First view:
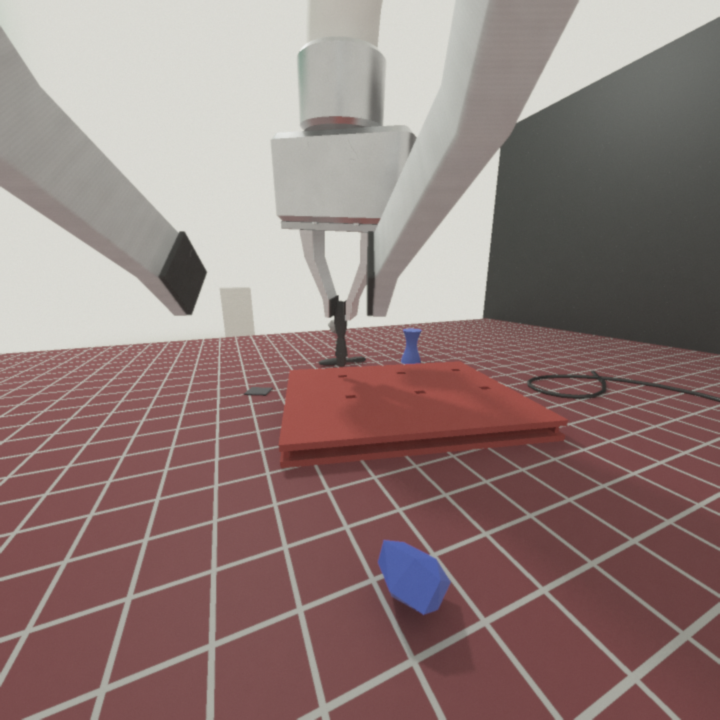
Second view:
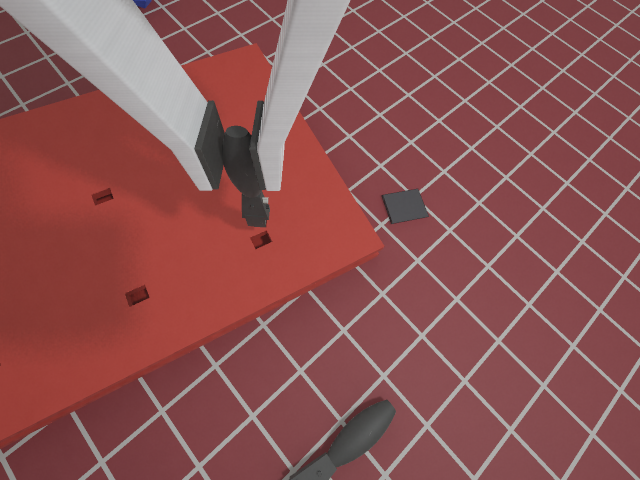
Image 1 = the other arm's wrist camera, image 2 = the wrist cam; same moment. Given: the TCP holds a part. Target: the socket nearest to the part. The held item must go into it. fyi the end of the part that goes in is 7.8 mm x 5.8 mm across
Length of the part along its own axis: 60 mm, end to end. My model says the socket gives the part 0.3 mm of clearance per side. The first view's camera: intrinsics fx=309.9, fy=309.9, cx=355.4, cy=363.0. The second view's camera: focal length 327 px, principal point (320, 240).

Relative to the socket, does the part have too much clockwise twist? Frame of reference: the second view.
Yes.
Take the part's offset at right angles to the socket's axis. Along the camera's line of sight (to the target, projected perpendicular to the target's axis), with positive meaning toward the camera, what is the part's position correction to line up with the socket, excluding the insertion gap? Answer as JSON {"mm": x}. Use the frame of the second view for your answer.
{"mm": 3.4}
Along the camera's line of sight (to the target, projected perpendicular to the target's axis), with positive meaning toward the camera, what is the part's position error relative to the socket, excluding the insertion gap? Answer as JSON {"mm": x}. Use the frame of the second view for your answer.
{"mm": -3.4}
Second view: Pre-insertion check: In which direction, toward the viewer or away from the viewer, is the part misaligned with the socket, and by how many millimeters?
Away from the viewer, 3.4 mm
